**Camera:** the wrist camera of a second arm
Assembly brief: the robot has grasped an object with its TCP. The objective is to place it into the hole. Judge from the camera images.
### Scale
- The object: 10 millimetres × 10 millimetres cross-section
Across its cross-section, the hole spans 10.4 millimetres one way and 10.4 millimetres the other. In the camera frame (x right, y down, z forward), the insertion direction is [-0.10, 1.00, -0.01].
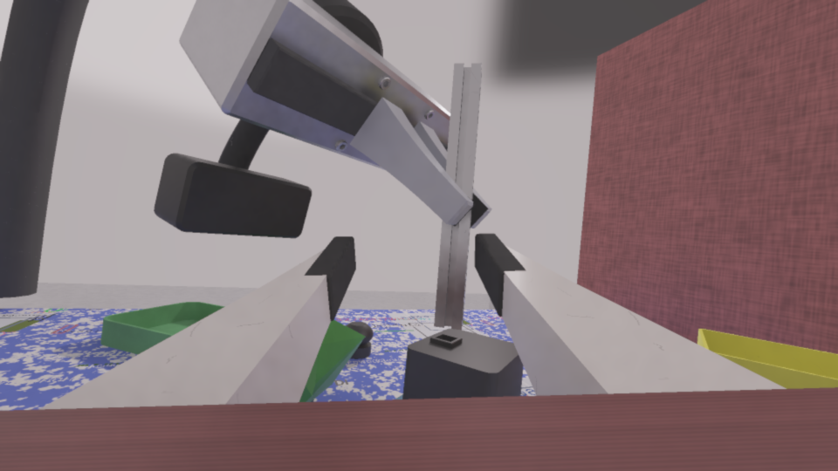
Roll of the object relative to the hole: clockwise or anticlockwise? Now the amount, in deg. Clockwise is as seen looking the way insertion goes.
21 deg anticlockwise
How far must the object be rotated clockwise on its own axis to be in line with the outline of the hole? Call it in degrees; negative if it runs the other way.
21
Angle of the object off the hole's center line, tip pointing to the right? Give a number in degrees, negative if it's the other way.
1
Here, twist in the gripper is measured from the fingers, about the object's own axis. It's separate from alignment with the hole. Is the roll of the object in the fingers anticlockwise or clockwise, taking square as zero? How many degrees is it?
21 deg anticlockwise
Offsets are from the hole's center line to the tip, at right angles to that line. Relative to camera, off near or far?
Near
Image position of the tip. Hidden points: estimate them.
[448, 325]
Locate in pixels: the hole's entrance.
[446, 337]
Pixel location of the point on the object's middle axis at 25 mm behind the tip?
[454, 257]
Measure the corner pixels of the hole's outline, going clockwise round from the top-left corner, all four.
[434, 337], [442, 334], [458, 338], [450, 341]
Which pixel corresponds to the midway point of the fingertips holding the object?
[472, 217]
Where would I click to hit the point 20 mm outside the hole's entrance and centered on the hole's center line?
[449, 304]
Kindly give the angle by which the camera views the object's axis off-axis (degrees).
76
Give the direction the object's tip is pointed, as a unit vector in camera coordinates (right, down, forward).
[-0.08, 1.00, -0.03]
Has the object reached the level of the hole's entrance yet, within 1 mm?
No
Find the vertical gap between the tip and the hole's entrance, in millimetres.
27.3
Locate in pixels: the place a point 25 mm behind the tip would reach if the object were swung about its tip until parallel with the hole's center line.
[455, 258]
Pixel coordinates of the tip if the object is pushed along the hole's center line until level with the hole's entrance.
[441, 398]
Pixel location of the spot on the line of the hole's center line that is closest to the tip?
[450, 292]
